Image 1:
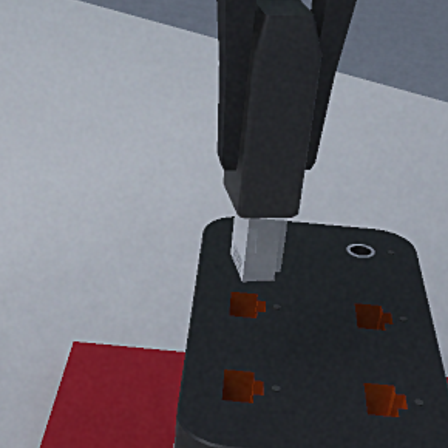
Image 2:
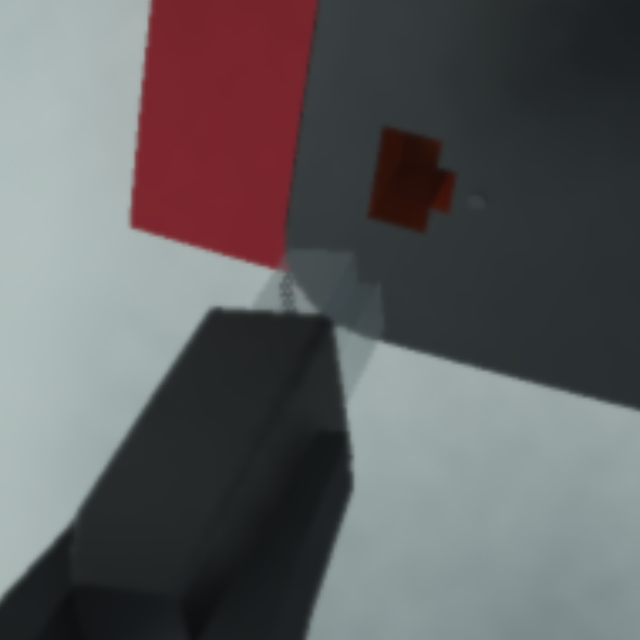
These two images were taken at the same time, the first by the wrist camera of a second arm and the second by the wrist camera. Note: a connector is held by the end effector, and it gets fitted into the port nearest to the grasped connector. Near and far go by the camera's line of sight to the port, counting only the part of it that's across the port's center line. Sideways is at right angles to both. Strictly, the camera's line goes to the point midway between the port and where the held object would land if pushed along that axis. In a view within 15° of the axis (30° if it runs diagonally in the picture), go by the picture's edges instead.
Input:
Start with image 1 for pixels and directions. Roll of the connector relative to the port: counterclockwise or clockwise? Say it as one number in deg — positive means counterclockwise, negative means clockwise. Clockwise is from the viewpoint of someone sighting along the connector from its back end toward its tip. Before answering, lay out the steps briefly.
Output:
Across its tip, its midline runs from (231, 268) to (272, 267)
Matched to the port, that would run from (230, 265) to (272, 269)
So it's rolled about 14° counterclockwise
So: 14
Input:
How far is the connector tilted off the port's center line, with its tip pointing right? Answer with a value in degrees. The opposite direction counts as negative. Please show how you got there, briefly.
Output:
Tip at (251, 267)
50 mm back along its center line: (281, 15)
If it were straight, that would be at (281, 15)
The difference has a component of 0.0 px right
At about 5.72 px/mm, that's 0.0 / 5.72 = 0.0 mm
Its back end leans asin(0.0 / 50) = 0° that way
So: 0
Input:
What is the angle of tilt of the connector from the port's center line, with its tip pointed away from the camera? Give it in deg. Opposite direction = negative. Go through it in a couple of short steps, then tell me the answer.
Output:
If it were straight, the connector would be seen about 61° from end-on
It's seen about 61° from end-on
Its back end leans 61 - 61 = 0°
So: 0
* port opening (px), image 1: (238, 385)
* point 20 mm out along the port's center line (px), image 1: (247, 310)
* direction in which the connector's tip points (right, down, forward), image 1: [-0.06, 0.78, 0.62]
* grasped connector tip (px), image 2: (328, 301)
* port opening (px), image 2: (404, 180)
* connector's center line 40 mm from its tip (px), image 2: (188, 555)
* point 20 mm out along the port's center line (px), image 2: (354, 267)
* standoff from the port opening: 29.4 mm
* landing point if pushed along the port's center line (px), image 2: (405, 168)
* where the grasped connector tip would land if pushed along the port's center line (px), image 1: (238, 382)
